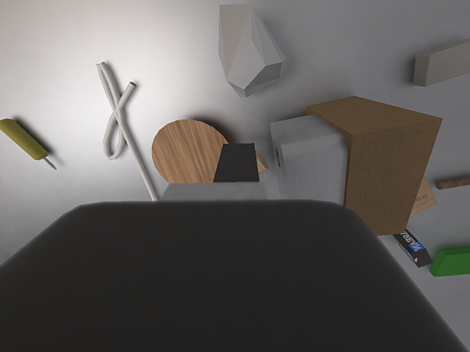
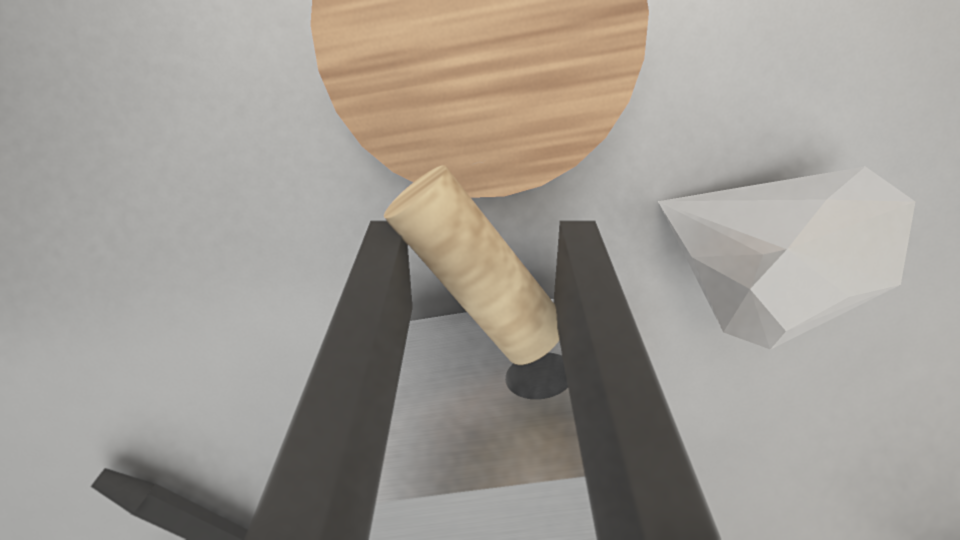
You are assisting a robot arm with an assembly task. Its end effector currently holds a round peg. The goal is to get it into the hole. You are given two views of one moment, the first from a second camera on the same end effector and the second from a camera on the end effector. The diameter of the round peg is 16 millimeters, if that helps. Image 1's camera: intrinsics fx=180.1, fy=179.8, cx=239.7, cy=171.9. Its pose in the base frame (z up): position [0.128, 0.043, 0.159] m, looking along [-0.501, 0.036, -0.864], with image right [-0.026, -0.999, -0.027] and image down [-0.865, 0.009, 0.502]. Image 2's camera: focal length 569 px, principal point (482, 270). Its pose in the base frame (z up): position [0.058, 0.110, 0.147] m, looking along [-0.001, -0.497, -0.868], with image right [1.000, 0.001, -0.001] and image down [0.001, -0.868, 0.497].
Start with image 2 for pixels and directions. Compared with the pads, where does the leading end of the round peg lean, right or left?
Right
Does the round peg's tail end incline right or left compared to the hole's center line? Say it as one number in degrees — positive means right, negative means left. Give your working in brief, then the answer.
Leading end at (536, 337)
30 mm back along its center line: (456, 241)
If it were straight, that would be at (515, 219)
The difference has a component of 63.1 px left
At about 4.85 px/mm, that's 63.1 / 4.85 = 13.0 mm
Its tail end leans asin(13.0 / 30) = 26° that way, so its leading end points right
=> -26
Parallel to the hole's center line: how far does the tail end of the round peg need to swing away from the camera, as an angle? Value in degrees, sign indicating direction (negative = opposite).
-3
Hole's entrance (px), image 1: (277, 157)
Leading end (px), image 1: (262, 159)
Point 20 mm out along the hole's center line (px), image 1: (250, 162)
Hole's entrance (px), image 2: (539, 374)
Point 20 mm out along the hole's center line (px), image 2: (527, 305)
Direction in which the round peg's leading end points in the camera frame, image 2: [0.59, 0.71, 0.37]
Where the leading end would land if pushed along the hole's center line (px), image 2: (542, 374)
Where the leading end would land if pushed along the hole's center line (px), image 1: (277, 156)
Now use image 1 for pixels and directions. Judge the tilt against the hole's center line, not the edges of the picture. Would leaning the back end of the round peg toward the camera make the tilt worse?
No
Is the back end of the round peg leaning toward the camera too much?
No
